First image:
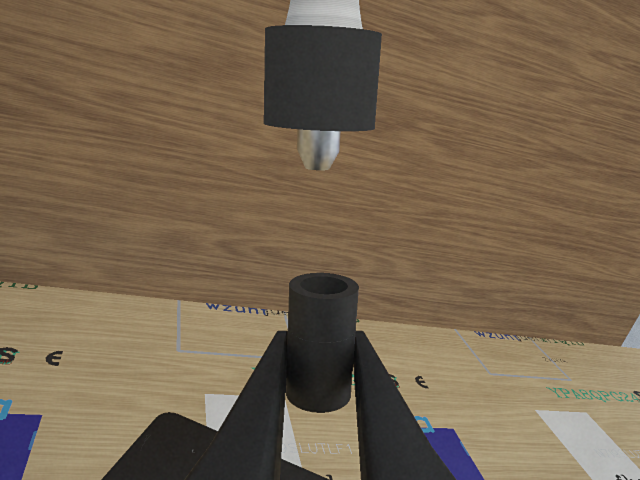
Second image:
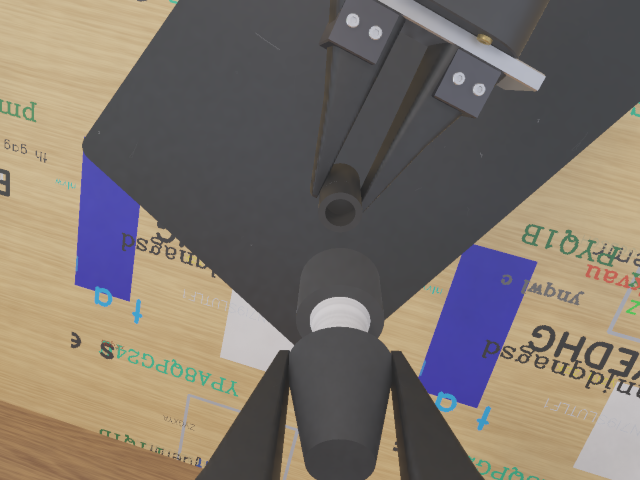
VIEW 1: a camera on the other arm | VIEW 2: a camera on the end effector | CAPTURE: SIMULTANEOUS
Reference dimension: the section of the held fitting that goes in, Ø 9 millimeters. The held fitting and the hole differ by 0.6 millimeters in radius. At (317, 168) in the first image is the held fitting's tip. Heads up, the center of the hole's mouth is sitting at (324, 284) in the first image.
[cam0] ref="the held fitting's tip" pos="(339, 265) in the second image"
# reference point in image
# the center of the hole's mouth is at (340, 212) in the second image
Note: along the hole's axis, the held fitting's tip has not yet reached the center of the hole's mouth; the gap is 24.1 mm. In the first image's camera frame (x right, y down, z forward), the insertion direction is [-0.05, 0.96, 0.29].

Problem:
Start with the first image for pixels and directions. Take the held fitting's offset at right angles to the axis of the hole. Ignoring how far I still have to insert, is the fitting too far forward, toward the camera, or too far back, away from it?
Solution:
It's too far back.

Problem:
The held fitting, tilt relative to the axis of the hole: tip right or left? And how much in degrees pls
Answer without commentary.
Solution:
0°

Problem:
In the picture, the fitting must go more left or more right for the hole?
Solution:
More right

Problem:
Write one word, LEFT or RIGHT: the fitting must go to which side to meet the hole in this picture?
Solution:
RIGHT

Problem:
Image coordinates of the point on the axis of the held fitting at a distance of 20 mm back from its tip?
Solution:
(321, 68)

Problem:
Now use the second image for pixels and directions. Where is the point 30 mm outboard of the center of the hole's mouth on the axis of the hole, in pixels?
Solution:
(340, 259)

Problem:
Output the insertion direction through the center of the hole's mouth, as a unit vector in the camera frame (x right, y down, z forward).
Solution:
[0.03, -0.49, 0.87]

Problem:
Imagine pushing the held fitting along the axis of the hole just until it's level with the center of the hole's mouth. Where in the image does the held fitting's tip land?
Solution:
(339, 227)

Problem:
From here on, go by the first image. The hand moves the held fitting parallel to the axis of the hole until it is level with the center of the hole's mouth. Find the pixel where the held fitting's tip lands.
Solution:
(312, 275)
